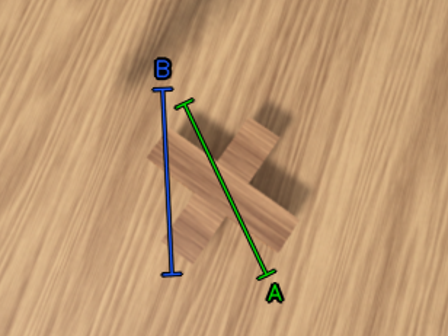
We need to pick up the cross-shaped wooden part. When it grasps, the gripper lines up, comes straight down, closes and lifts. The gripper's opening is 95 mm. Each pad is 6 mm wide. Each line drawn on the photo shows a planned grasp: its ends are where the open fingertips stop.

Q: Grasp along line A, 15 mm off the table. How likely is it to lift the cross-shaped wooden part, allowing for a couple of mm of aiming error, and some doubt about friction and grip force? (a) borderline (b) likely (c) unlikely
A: b
